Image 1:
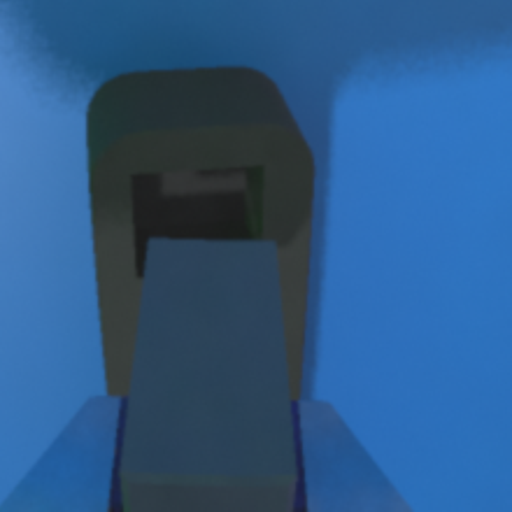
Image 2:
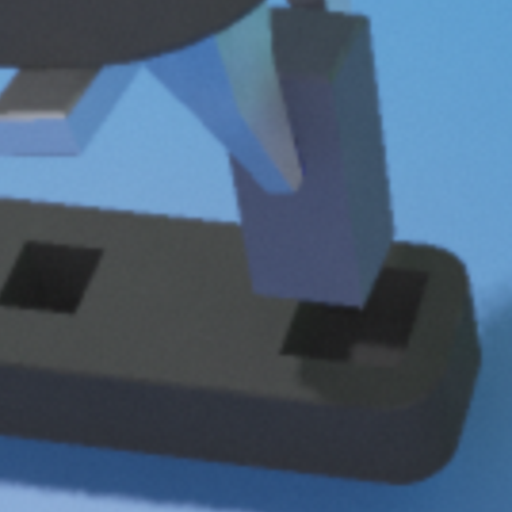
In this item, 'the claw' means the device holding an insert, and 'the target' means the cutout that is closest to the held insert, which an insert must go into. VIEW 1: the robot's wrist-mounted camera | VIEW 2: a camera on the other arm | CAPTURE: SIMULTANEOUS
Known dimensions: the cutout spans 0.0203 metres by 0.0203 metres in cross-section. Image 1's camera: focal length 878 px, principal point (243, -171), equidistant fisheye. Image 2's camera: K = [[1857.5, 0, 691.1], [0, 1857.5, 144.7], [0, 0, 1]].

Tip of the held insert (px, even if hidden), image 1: (211, 284)
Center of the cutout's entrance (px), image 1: (198, 224)
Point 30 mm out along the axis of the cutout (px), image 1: (231, 350)
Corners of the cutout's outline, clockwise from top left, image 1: (130, 174), (264, 165), (261, 268), (136, 278)
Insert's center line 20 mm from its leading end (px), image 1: (209, 378)
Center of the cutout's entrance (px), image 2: (356, 312)
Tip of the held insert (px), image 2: (326, 267)
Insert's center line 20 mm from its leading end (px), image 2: (311, 170)
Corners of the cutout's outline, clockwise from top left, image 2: (314, 258), (430, 271), (400, 368), (278, 354)
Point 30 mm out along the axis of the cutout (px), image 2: (329, 192)
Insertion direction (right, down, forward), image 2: [0.01, 0.68, 0.73]
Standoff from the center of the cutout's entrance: 12 mm
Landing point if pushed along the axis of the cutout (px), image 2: (337, 311)
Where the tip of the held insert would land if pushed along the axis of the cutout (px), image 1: (200, 240)
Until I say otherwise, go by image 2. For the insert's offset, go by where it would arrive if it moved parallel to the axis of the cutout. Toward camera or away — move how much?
1 mm toward the camera.
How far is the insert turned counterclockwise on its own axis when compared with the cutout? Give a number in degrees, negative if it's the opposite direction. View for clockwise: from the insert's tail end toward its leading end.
-0.9
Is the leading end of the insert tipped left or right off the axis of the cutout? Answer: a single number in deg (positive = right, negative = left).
-3.5
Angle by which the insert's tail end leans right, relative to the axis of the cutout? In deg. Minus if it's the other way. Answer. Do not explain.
3.5
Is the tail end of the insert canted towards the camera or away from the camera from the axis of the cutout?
Away
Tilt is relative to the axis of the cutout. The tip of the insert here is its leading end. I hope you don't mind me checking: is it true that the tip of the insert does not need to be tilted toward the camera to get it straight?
Yes
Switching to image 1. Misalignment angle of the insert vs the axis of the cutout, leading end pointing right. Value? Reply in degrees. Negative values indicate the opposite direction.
9.4
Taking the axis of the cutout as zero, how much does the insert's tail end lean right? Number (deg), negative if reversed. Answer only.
-9.4
